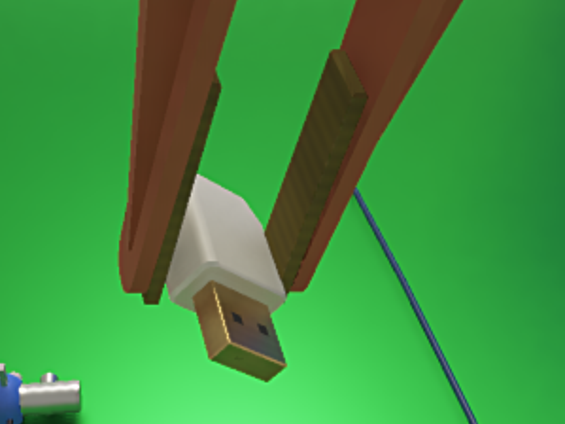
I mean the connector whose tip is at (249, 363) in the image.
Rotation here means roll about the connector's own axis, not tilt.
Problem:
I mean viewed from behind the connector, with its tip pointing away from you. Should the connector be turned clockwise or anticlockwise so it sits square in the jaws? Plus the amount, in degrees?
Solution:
clockwise, 29°
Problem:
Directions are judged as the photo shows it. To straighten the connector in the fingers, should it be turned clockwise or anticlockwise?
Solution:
anticlockwise
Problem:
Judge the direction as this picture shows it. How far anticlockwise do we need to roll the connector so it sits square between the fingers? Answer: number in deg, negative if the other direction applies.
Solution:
29
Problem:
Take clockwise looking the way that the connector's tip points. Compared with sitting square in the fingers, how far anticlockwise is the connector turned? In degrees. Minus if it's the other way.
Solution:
29
